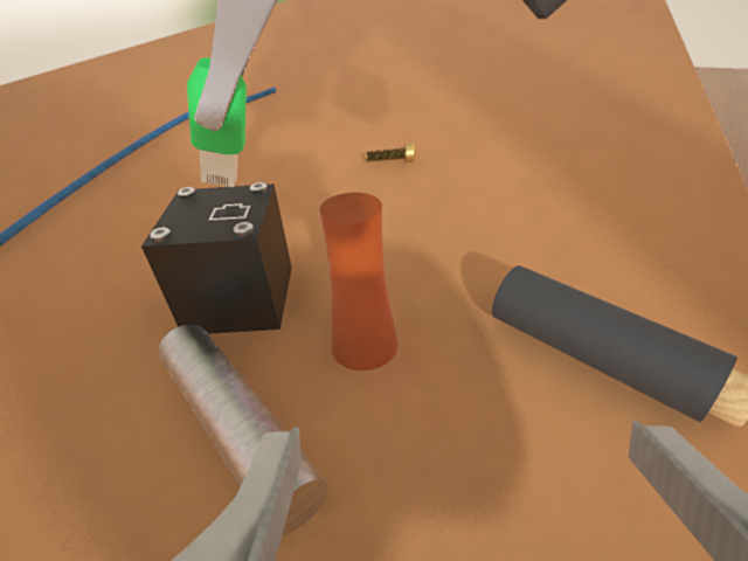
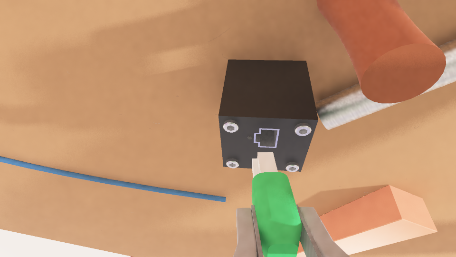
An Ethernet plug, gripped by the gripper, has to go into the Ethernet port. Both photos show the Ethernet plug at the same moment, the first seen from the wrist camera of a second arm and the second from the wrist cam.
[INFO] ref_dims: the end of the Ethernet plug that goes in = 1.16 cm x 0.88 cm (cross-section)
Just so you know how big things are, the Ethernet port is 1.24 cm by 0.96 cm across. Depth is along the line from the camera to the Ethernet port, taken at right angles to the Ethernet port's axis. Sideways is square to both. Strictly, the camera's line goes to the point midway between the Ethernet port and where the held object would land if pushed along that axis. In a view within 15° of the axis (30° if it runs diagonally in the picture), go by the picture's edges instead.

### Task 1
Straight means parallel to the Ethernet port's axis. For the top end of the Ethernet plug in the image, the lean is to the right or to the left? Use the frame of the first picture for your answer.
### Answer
right

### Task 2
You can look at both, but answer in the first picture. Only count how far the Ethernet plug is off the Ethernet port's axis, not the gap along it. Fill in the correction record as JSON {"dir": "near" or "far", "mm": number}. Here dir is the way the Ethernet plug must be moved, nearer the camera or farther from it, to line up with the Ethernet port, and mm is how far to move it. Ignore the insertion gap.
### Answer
{"dir": "near", "mm": 1.9}

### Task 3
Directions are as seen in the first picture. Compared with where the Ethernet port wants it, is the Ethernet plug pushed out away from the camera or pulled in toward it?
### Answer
Pushed out

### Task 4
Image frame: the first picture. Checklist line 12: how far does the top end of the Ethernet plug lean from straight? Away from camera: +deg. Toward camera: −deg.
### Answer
-11°

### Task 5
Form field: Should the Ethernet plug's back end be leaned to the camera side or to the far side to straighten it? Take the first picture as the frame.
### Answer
The back end should be leaned 11° to the far side.
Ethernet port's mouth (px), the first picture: (229, 212)
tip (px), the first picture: (219, 180)
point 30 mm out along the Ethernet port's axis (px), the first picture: (207, 136)
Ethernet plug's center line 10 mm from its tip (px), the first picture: (219, 156)
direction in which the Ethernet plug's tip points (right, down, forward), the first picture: [-0.21, 0.70, 0.68]
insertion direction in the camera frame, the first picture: [0.06, 0.78, 0.62]
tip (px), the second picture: (264, 162)
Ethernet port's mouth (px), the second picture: (268, 138)
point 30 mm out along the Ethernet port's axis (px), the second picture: (269, 197)
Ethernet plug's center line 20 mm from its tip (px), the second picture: (271, 197)
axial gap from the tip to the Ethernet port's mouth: 13.0 mm
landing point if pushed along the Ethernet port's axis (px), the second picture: (264, 139)
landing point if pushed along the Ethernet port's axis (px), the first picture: (228, 210)
